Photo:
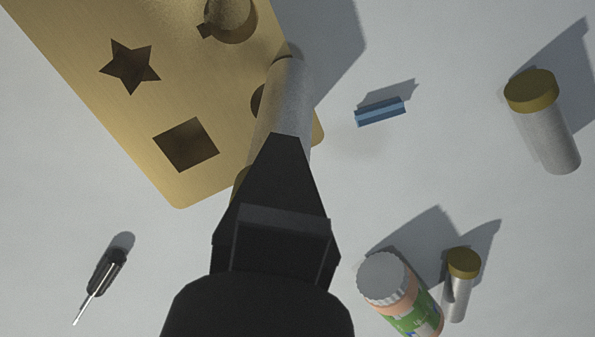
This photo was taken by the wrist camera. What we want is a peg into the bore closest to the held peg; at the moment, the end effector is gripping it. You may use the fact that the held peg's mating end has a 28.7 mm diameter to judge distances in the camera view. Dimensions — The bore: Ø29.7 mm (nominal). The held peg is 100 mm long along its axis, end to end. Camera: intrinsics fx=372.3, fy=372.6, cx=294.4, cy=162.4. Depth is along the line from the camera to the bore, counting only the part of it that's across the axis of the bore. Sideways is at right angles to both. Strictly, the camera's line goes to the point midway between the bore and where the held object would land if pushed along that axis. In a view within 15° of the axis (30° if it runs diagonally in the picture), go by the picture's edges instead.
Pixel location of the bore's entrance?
[274, 103]
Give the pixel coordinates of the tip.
[290, 79]
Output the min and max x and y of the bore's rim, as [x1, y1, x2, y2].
[250, 80, 297, 124]
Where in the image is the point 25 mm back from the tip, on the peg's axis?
[287, 104]
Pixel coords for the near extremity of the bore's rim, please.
[263, 84]
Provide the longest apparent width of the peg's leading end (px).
48
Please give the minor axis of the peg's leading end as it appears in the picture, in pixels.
42
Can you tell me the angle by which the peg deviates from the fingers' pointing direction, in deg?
14
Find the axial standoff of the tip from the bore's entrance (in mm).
5.2
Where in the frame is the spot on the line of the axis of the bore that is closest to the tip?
[275, 107]
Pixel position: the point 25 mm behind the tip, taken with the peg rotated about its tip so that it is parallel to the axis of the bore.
[301, 96]
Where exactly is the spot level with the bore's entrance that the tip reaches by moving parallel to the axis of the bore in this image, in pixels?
[289, 76]
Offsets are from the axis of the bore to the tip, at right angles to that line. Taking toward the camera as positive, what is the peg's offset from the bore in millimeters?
10.9 mm
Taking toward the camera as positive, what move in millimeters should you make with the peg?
-10.9 mm
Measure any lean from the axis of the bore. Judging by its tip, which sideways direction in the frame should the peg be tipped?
Left
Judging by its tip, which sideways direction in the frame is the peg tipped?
Right
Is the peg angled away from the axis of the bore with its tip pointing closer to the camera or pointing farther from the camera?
closer
